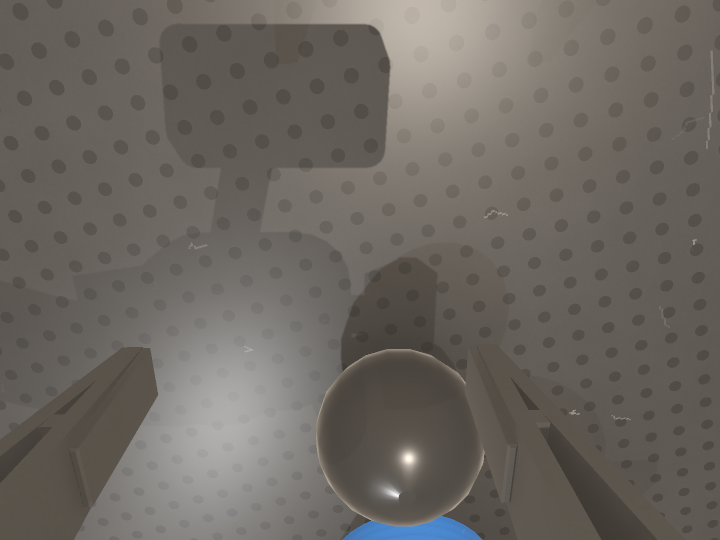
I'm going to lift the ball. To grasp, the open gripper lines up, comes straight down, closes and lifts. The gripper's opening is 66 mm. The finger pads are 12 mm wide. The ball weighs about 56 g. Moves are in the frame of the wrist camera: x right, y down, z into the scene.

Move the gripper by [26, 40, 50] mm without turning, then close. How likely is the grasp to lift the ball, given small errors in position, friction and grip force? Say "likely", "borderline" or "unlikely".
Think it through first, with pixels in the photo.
Open fingertips: [302, 470] and [518, 468]
Their height above the table: 46 mm
Way in: clear.
The fingers overlap it by 10 mm from their tips.
They meet a corner or a slope.
That's too steep for friction to hold.
Answer: unlikely
